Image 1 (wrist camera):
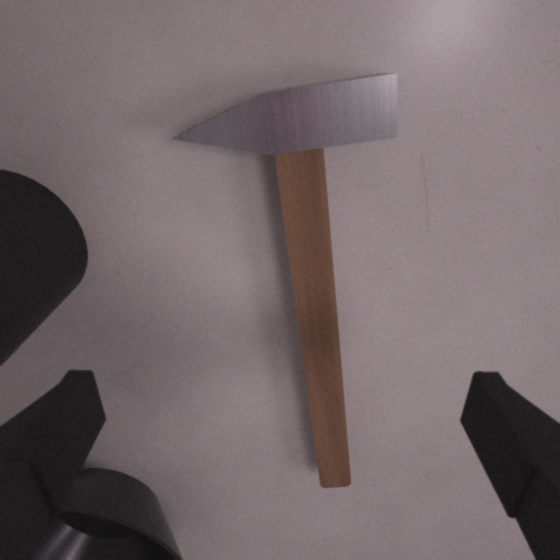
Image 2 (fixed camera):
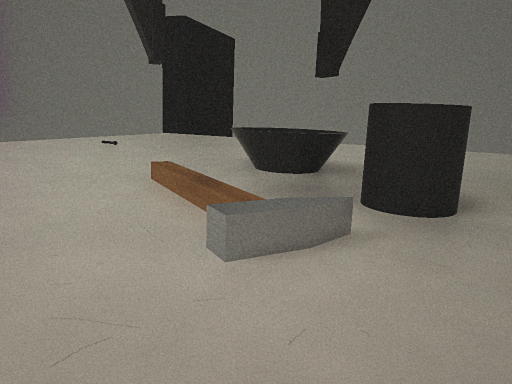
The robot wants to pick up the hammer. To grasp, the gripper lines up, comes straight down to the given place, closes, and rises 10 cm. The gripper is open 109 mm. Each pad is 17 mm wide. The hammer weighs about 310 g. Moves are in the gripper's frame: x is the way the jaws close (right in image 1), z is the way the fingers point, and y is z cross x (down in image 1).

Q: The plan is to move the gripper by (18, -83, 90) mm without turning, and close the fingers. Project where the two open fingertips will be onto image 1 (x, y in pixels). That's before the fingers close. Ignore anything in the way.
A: (191, 79) and (462, 79)

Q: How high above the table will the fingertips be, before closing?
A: 4 mm

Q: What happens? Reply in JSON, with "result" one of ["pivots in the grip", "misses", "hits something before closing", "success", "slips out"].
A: {"result": "slips out"}

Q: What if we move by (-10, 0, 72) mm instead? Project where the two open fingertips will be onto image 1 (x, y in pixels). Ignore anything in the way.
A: (143, 282) and (381, 283)

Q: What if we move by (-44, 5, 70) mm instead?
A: (68, 294) and (304, 295)

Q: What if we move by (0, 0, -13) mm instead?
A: (80, 431) and (485, 432)

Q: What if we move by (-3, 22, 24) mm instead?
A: (130, 393) and (419, 395)

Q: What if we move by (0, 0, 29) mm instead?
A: (132, 339) and (433, 340)

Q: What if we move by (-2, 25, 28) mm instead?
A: (139, 391) and (418, 392)

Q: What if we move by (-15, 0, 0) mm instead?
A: (50, 395) and (413, 396)
